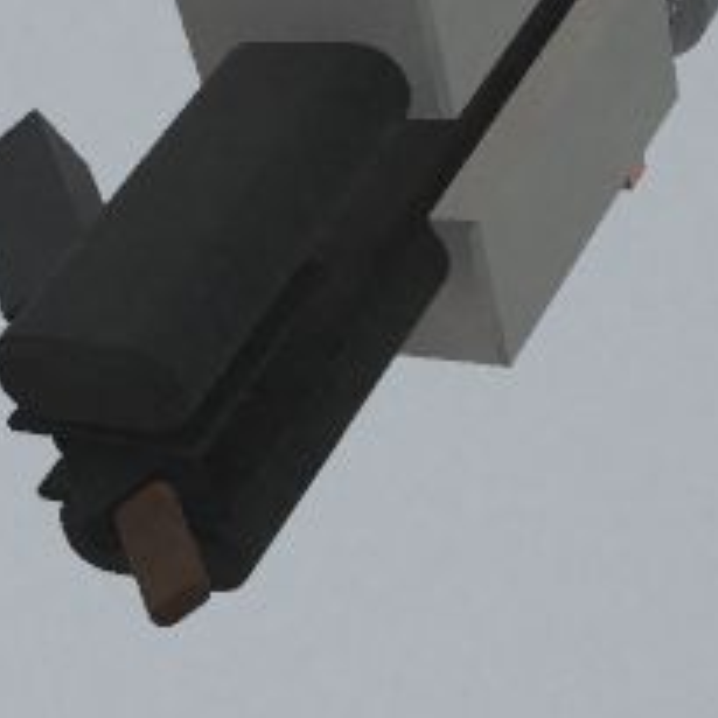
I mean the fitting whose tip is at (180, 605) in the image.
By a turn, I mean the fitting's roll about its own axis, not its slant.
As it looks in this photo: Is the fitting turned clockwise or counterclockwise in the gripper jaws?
Counterclockwise

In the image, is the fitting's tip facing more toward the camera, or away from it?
Toward
